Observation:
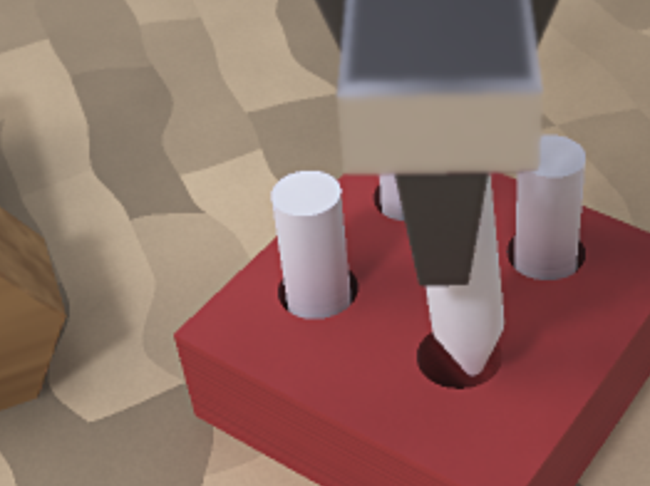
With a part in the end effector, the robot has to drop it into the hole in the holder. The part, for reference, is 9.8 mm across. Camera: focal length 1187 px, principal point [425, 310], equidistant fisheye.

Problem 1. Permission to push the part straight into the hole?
Not yet. Swing the part's tail end 5° right and 3° closer to the camera, pivoting on its lower end. Shift the part 2.0 mm left and 3.5 mm farther from the camera. Then guide it straight in.
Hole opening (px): [459, 355]
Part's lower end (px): [473, 368]
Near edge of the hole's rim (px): [459, 388]
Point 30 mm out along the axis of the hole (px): [458, 196]
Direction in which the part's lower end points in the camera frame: [0.11, 0.72, 0.68]
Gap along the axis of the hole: 1.1 mm
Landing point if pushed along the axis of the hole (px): [473, 374]
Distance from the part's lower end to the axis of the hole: 4.0 mm
